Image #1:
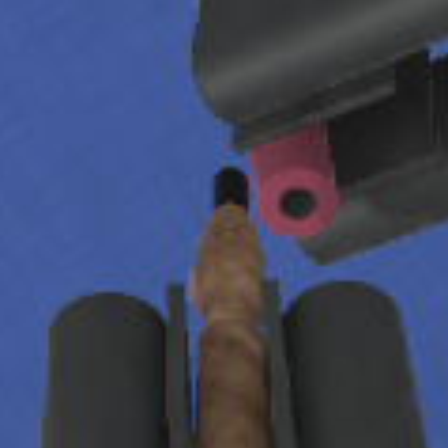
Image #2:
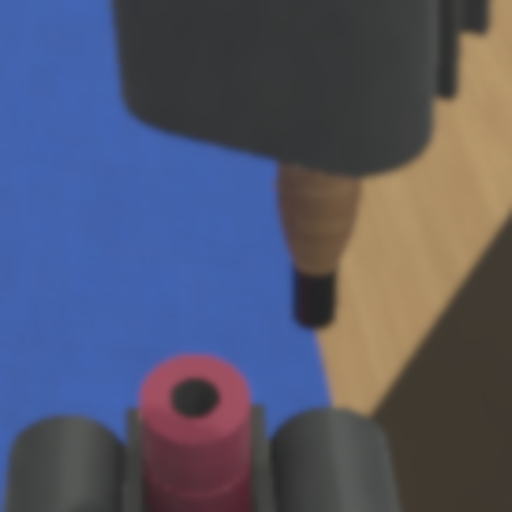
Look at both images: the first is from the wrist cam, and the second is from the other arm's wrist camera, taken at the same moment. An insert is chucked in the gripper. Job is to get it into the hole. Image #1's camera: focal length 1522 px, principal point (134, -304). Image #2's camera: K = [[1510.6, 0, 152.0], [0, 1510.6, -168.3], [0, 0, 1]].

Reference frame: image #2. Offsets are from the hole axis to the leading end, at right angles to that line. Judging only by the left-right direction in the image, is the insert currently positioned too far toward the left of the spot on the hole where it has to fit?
No

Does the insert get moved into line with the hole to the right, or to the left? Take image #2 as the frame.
left

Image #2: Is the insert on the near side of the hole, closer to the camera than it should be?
No

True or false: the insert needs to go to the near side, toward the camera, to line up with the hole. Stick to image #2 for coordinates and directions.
True

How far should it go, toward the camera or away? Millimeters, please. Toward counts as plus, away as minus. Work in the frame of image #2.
+3.7 mm
